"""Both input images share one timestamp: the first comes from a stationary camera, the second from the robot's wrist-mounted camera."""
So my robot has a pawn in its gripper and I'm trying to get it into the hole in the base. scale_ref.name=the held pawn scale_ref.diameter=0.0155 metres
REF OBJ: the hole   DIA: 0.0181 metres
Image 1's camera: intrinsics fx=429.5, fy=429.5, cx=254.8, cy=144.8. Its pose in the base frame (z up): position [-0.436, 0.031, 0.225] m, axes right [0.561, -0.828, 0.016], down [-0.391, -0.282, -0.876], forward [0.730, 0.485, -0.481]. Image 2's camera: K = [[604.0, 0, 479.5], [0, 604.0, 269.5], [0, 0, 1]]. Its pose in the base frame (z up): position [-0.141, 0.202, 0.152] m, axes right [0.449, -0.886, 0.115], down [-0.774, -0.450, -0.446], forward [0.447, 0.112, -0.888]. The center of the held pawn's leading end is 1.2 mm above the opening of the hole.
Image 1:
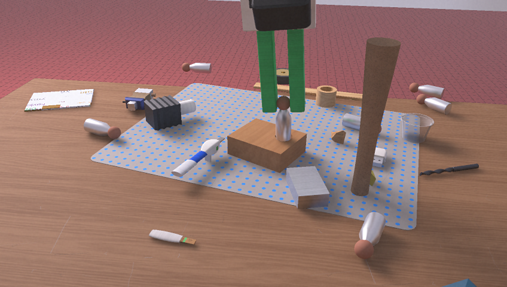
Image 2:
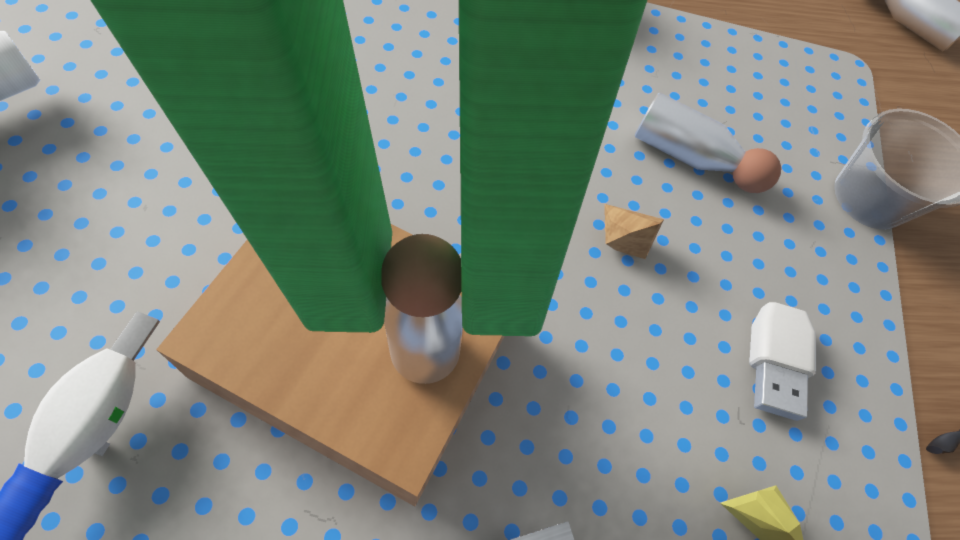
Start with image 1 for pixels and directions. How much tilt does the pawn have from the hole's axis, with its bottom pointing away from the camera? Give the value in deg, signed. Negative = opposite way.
0

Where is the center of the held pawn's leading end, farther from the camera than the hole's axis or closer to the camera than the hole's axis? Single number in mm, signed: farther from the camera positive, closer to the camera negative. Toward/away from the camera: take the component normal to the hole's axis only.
-7

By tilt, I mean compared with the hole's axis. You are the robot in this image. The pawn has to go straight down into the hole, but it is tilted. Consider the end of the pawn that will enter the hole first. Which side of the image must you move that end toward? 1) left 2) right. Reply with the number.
1

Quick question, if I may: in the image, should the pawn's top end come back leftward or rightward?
It should come back 3° rightward.
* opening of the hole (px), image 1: (283, 136)
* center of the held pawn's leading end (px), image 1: (283, 138)
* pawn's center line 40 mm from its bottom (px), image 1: (283, 101)
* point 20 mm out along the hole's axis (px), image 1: (284, 118)
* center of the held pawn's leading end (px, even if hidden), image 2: (425, 350)
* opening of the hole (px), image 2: (426, 324)
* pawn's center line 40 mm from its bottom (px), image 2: (422, 271)
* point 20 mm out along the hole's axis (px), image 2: (429, 287)
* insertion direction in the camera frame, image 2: [-0.11, 0.45, 0.89]
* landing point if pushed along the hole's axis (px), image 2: (425, 352)
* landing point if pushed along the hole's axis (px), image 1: (283, 139)

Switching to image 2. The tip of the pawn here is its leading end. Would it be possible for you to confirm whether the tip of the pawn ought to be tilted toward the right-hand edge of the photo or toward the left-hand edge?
It ought to be tilted toward the left-hand edge.

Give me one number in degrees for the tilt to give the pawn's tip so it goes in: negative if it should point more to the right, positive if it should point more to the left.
+2°

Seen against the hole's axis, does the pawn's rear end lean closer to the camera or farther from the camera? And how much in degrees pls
closer, 1°

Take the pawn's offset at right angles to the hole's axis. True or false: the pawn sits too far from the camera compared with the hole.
False

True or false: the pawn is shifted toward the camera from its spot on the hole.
True
